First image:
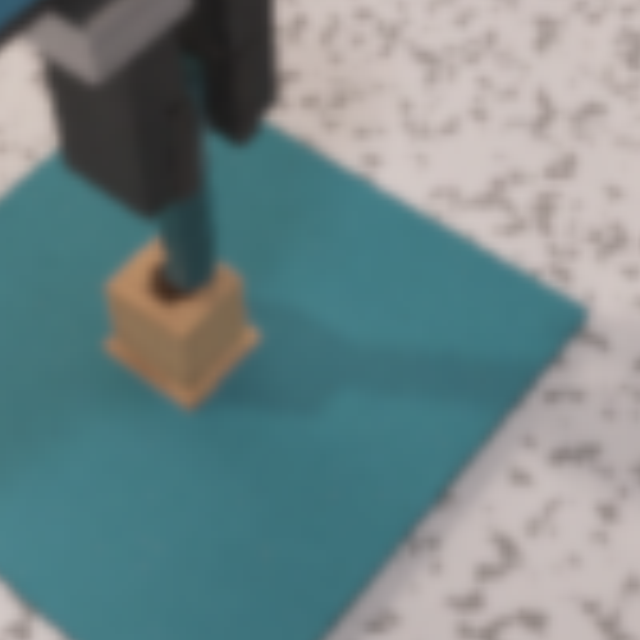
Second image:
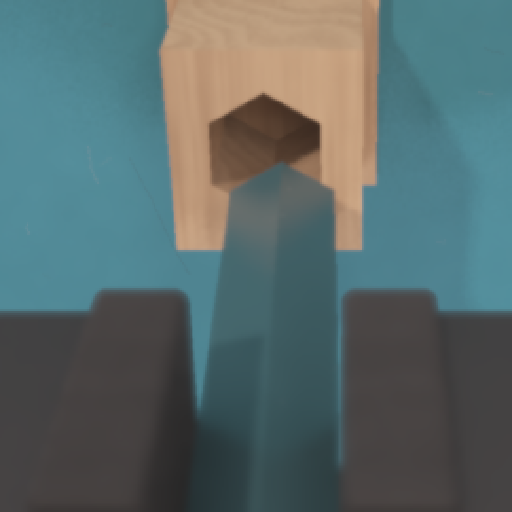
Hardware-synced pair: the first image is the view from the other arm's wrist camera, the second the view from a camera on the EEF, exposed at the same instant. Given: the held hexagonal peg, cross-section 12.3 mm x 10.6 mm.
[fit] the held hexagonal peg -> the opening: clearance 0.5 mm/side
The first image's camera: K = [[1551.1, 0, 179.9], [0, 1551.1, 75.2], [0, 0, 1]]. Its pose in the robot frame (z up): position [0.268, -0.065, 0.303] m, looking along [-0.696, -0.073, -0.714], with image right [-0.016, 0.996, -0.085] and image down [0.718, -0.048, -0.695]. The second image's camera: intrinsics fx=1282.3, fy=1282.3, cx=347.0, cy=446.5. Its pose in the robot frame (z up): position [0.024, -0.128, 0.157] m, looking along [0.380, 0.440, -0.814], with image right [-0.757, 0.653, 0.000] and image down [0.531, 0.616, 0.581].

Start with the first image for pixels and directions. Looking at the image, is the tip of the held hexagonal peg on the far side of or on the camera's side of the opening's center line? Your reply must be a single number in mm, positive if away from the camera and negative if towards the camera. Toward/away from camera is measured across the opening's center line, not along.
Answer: -2.0

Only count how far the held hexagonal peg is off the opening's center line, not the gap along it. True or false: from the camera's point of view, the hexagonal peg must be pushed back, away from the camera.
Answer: True
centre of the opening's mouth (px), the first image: [173, 281]
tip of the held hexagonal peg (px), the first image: [192, 270]
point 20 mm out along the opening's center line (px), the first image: [164, 224]
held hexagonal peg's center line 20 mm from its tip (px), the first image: [185, 210]
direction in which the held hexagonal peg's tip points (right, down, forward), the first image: [0.07, 0.70, 0.71]
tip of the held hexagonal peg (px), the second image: [283, 217]
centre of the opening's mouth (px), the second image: [265, 155]
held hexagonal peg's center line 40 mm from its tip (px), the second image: [270, 442]
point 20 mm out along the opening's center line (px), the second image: [254, 241]
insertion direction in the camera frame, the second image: [0.00, -0.58, 0.81]
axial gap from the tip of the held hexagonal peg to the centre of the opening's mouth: 5.6 mm
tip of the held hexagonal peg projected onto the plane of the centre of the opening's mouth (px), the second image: [285, 194]
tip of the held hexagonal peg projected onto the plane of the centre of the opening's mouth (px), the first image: [194, 286]

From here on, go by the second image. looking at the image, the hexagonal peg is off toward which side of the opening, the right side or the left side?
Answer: the right side

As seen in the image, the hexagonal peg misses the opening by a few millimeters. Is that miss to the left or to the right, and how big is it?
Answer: To the right, 2.5 mm
